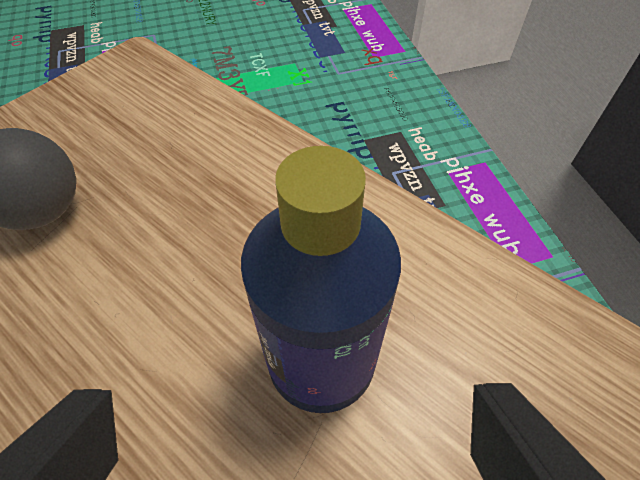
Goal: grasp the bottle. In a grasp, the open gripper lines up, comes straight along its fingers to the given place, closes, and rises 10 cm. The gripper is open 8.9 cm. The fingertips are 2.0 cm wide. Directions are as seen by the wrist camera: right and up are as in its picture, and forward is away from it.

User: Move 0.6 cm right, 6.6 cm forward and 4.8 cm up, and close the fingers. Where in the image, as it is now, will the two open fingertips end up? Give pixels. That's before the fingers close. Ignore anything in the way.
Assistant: (204, 235) and (430, 232)

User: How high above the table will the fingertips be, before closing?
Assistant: 11.2 cm

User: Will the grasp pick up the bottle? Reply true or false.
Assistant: true

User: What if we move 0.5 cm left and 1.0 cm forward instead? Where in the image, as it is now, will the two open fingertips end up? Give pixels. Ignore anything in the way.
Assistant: (113, 409) and (439, 404)

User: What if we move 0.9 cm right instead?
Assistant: (152, 425) and (507, 419)
